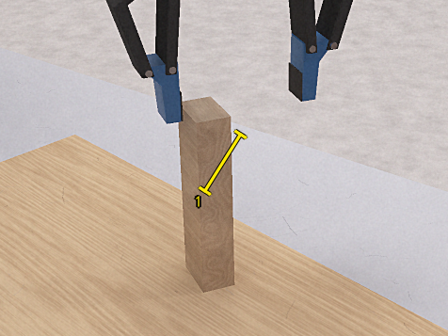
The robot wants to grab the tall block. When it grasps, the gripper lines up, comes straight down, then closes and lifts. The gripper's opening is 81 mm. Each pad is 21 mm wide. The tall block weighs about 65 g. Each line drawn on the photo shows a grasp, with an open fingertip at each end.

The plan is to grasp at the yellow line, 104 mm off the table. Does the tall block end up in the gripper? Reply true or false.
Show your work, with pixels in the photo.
Open fingertips: (204, 191) and (240, 134)
Way in: clear.
The fingers overlap it by 25 mm from their tips.
They only catch its edge, so the first finger pushes it aside.
Answer: false
